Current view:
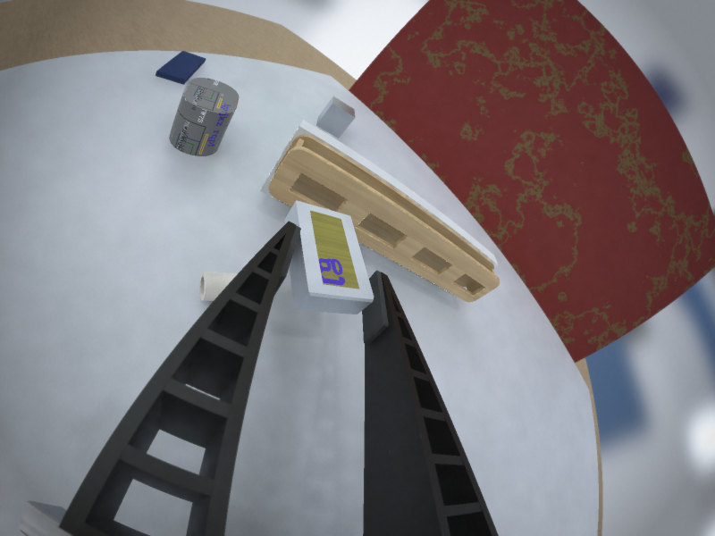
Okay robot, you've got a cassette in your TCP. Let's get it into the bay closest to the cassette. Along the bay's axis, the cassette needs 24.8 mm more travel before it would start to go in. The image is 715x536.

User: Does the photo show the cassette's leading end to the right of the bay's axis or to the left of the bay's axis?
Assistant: right

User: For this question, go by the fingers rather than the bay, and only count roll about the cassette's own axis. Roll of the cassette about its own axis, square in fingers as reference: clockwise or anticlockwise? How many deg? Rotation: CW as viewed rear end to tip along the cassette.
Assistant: 0.1° clockwise

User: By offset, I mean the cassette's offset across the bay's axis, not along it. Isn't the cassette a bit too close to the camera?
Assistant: Yes

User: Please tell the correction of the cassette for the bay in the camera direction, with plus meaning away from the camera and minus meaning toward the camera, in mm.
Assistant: +5.1 mm

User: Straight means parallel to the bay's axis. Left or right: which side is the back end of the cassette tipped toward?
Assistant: Right

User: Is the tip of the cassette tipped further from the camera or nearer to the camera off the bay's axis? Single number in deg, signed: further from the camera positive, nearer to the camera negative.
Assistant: -5.7

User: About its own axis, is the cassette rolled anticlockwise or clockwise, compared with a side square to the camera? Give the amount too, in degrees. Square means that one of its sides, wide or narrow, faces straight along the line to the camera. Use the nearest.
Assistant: 35.7° clockwise

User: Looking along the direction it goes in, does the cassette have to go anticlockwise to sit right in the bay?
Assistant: No

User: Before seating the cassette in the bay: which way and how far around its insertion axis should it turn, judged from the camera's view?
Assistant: clockwise 3.3°

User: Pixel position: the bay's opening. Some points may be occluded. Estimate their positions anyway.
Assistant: [318, 195]

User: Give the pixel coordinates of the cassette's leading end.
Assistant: [317, 216]

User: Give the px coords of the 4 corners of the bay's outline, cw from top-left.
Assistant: [301, 173], [347, 200], [334, 215], [289, 191]

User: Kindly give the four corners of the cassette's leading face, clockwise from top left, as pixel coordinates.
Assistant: [296, 200], [347, 215], [336, 229], [286, 217]

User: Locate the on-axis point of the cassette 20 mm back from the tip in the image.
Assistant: [324, 248]

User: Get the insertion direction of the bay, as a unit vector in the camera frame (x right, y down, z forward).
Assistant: [0.00, -0.75, 0.66]

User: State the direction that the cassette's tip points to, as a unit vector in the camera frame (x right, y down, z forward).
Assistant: [-0.22, -0.82, 0.52]

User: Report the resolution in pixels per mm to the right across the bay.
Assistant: 1.8

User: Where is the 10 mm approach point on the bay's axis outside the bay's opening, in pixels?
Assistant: [316, 205]

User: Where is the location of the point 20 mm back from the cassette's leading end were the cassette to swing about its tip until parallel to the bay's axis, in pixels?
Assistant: [313, 244]

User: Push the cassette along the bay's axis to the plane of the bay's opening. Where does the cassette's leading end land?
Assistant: [322, 188]
